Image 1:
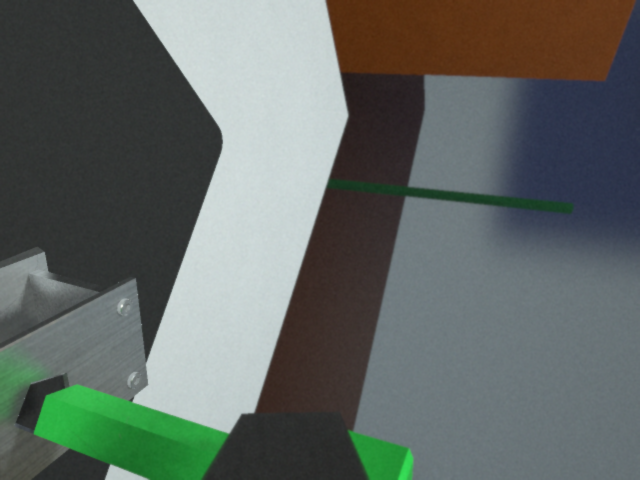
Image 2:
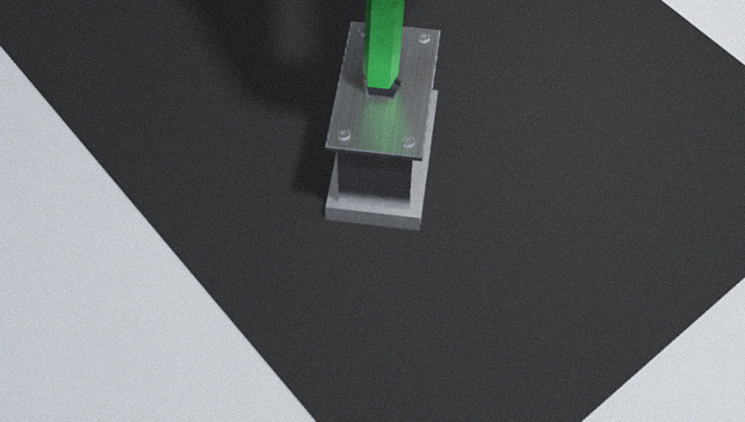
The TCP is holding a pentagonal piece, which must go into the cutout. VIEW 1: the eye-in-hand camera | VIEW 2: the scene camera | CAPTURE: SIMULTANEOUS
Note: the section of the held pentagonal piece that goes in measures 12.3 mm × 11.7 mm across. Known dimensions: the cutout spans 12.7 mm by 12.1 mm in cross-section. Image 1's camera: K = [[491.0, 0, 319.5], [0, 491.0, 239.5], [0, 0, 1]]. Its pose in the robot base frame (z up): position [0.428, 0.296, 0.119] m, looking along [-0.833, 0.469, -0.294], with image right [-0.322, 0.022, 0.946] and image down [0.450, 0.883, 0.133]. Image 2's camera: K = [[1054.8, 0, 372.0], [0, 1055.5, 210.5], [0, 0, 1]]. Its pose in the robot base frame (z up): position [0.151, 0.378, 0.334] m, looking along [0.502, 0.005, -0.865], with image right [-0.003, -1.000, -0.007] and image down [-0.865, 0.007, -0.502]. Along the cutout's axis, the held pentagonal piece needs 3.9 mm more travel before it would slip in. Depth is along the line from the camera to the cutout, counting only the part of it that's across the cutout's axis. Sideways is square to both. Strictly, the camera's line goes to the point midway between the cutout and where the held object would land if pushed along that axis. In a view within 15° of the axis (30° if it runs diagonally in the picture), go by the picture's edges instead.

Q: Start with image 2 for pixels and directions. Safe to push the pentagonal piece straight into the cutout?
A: Not yet. Tilt the pentagonal piece's tail end 2 deg to the left, pivoting on its tip. Shift the pentagonal piece 0.0008 m to the right. Then guide it straight in.
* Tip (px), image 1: [59, 413]
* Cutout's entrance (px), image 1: [46, 404]
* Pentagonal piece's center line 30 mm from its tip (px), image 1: [171, 453]
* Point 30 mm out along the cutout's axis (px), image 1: [156, 447]
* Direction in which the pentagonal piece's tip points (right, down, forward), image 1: [-0.92, -0.12, 0.38]
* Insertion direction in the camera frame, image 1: [-0.92, -0.16, 0.37]
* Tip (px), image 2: [379, 77]
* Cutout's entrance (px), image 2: [382, 85]
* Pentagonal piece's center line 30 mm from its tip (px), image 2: [384, 14]
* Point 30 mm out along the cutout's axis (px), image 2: [383, 23]
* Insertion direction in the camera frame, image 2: [0.00, 0.57, 0.82]
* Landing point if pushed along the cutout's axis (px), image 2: [379, 84]
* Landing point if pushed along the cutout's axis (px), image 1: [46, 407]
